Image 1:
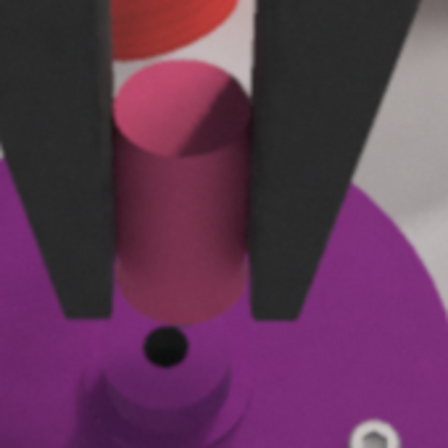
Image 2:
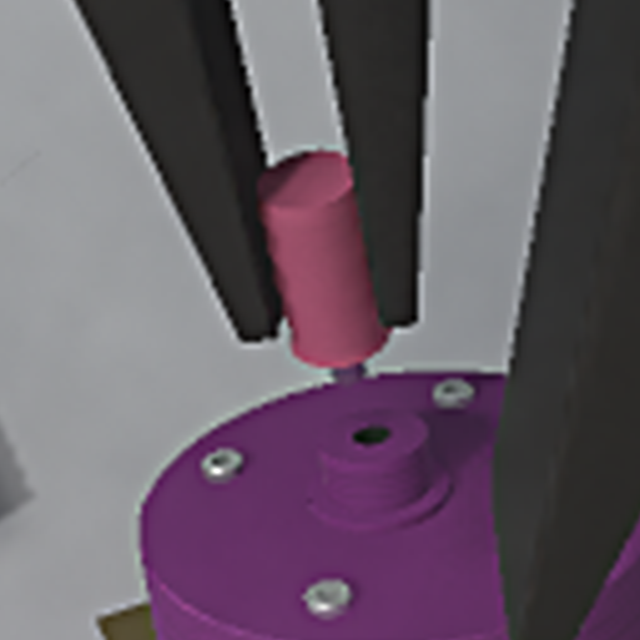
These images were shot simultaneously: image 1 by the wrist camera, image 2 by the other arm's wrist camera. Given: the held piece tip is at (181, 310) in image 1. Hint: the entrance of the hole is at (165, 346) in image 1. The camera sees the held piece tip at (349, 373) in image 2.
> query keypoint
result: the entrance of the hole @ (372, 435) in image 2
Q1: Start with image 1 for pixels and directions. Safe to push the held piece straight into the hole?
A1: Not yet. Swing the held piece's tail end 4° left and 12° toward the camera, pivoting on its tip. Shift the held piece 1.8 mm left. Then slide it straight in.
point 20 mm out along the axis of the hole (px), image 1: (154, 250)
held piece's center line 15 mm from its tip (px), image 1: (181, 199)
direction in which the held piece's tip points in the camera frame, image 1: [0.00, 0.66, 0.75]
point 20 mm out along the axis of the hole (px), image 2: (353, 273)
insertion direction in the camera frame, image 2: [0.15, 0.85, 0.50]
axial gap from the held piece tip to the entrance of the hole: 8.0 mm
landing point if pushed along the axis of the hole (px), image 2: (356, 436)
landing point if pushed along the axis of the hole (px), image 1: (185, 345)
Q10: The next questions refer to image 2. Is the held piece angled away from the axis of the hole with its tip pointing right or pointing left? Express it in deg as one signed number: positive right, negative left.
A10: 4
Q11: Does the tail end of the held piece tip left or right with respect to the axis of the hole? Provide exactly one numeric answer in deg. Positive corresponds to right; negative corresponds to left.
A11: -4
